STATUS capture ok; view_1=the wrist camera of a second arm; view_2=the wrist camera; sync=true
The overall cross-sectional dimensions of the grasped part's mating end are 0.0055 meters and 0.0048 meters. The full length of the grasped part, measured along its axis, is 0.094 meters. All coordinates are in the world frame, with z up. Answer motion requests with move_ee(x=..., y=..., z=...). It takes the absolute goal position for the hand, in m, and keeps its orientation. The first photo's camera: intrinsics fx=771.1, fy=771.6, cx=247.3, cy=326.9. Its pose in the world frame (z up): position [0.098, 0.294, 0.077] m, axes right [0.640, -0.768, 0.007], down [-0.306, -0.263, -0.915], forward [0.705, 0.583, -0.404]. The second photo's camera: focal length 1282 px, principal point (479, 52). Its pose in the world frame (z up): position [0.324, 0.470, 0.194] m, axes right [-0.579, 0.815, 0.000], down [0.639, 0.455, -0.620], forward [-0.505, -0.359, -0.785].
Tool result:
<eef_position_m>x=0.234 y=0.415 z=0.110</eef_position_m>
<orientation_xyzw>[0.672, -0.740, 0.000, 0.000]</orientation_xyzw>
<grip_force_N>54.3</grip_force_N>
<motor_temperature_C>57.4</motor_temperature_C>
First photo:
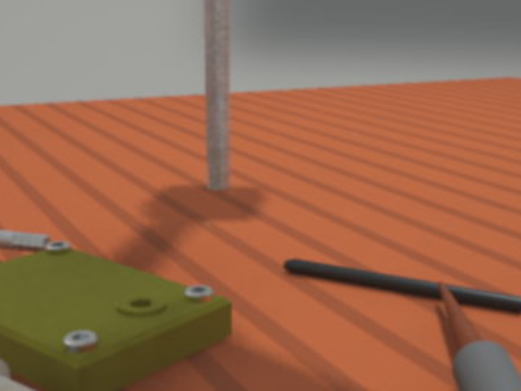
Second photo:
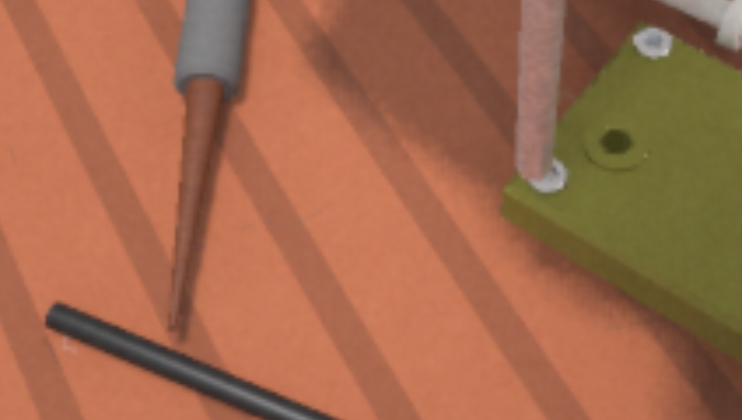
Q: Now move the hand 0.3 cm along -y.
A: move_ee(x=0.234, y=0.412, z=0.110)
